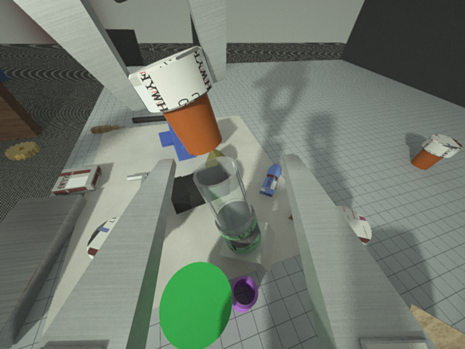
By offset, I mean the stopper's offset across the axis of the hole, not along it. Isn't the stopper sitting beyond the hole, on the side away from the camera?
Yes
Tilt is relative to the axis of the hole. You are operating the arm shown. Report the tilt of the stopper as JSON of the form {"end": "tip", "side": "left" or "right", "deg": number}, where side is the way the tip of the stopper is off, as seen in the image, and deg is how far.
{"end": "tip", "side": "right", "deg": 3}
